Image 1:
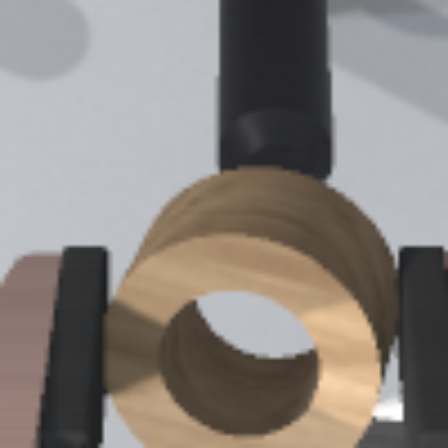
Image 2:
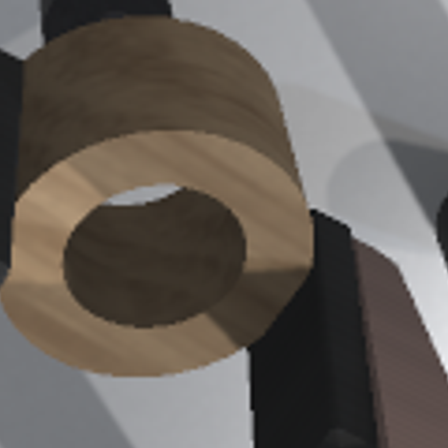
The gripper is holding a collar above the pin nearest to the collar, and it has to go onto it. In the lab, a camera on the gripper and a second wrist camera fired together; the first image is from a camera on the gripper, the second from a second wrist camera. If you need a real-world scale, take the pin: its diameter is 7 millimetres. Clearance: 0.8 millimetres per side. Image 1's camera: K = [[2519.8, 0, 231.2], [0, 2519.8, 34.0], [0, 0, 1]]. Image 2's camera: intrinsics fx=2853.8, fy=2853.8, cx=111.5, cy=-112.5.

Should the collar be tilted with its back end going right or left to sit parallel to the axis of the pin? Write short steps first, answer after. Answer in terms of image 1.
Leading end at (269, 288)
10 mm back along its center line: (234, 374)
If it were straight, that would be at (270, 407)
The difference has a component of 35.0 px left
At about 19.47 px/mm, that's 35.0 / 19.47 = 1.8 mm
Its back end leans asin(1.8 / 10) = 10° that way, so its leading end points right
Answer: right

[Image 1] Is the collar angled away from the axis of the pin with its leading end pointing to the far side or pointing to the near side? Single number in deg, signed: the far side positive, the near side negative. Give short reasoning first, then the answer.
Leading end at (269, 288)
10 mm back along its center line: (234, 374)
If it were straight, that would be at (270, 407)
The difference has a component of 28.4 px to the near side
At about 15.13 px/mm, that's 28.4 / 15.13 = 1.9 mm
Its back end leans asin(1.9 / 10) = 11° that way, so its leading end points to the far side
Answer: 11
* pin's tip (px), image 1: (276, 172)
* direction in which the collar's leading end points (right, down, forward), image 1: [0.19, -0.35, 0.92]
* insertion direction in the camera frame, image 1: [0.01, -0.52, 0.85]
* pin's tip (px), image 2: (110, 45)
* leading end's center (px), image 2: (131, 136)
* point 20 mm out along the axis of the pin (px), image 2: (133, 211)
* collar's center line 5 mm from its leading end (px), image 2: (144, 203)
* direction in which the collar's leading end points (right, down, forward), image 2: [-0.12, -0.55, 0.83]
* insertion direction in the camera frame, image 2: [-0.05, -0.32, 0.94]
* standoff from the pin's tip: 11.2 mm
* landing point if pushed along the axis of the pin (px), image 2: (118, 48)
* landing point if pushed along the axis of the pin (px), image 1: (267, 172)

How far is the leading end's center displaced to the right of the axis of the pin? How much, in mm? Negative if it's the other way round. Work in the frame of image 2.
0.4
